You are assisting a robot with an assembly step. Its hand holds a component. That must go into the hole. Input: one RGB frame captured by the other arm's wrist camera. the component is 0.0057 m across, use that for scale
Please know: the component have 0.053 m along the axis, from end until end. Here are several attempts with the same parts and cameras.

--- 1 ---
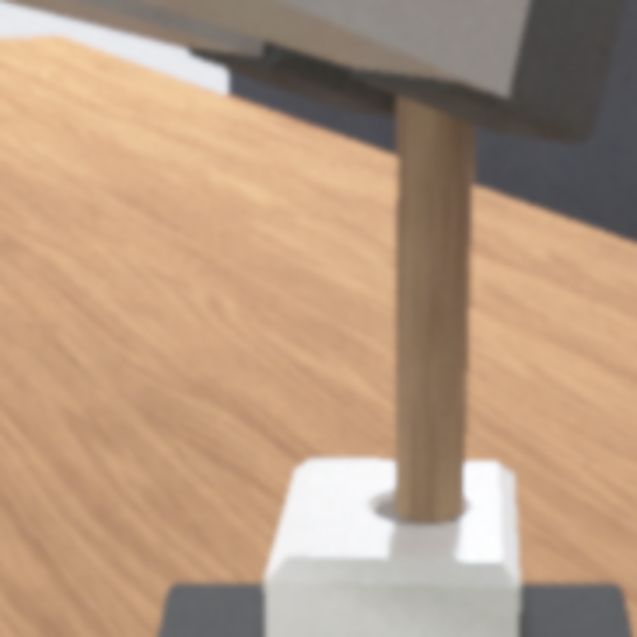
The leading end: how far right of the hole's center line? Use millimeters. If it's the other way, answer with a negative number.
0.8
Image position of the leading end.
(429, 512)
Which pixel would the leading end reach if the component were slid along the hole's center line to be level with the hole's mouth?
(429, 514)
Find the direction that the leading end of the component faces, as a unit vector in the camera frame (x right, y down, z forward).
[-0.01, 0.89, 0.46]

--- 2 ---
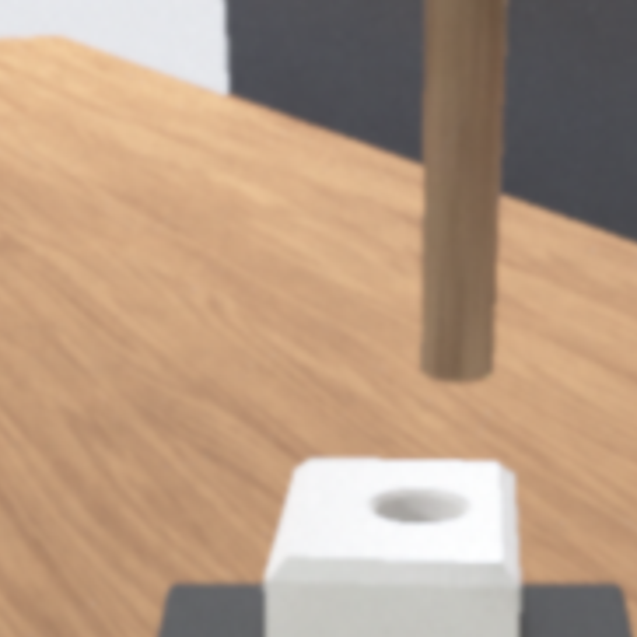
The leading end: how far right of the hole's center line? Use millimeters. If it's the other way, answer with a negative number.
2.8
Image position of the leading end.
(456, 373)
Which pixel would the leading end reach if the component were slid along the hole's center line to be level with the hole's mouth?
(453, 517)
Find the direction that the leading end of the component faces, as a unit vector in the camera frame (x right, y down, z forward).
[-0.01, 0.89, 0.46]

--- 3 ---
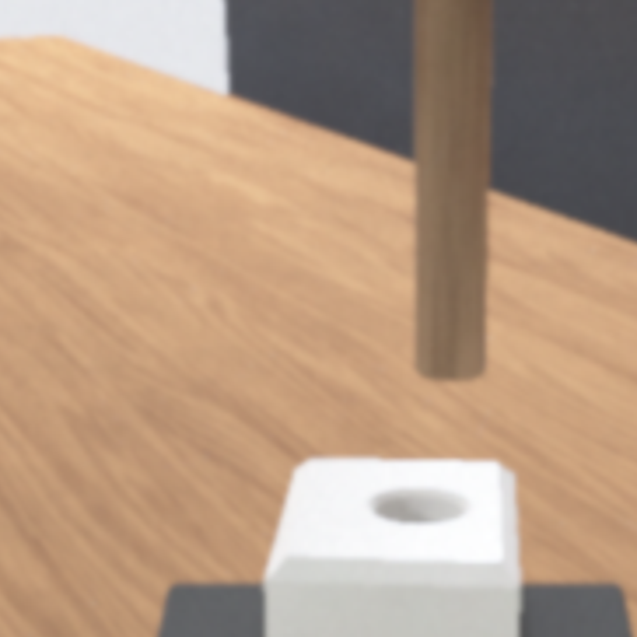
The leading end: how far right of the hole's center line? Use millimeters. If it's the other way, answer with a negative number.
2.3
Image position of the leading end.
(450, 374)
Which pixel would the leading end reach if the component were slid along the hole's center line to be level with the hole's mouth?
(447, 492)
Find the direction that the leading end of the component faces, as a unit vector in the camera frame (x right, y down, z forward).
[0.01, 0.91, 0.42]

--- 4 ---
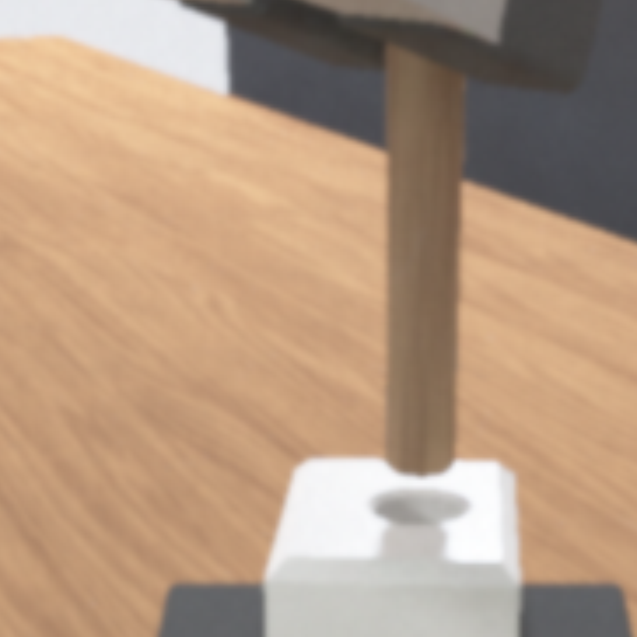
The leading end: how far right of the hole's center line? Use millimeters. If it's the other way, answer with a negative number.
0.0
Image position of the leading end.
(420, 468)
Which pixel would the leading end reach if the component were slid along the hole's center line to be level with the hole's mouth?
(419, 505)
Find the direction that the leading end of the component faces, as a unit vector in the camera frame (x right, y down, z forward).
[-0.01, 0.89, 0.46]

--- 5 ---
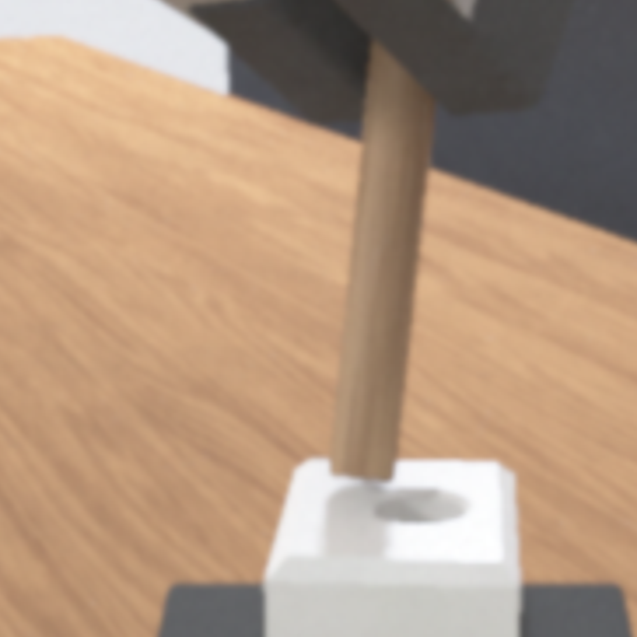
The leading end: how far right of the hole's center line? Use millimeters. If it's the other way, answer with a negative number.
-4.9
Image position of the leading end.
(361, 479)
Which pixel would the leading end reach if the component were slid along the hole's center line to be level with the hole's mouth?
(361, 491)
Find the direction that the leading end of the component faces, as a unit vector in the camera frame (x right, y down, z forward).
[-0.11, 0.99, 0.13]
